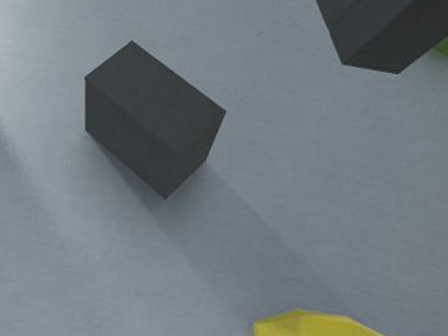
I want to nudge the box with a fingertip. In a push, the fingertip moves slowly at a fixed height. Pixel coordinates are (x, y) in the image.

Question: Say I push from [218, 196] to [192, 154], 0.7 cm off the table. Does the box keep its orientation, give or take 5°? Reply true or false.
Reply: false
